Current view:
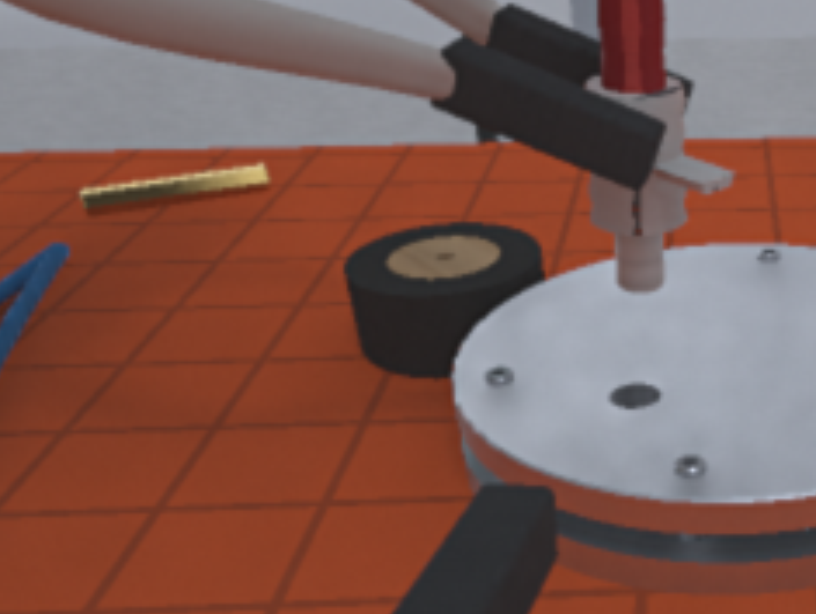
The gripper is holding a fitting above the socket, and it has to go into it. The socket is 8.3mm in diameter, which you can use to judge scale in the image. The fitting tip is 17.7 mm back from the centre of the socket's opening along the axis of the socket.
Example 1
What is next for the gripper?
Swing the fitting's top 2° left, pivoting on its bottom. Shift the fitting 2.3 mm left and 3.2 mm to the near side. Then push it straight in.
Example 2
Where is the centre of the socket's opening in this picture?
(634, 396)
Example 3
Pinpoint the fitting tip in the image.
(640, 283)
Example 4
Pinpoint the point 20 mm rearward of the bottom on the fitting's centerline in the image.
(636, 156)
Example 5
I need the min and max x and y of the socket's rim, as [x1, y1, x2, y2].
[608, 383, 660, 408]
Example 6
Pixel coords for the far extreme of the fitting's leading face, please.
(639, 274)
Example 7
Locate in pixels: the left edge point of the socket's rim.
(608, 397)
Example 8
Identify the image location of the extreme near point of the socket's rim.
(635, 408)
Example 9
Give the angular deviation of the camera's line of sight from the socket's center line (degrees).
61
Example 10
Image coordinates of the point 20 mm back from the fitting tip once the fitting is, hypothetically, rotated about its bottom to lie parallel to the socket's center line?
(630, 155)
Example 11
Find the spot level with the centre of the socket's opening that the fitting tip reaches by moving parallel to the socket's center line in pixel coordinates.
(648, 385)
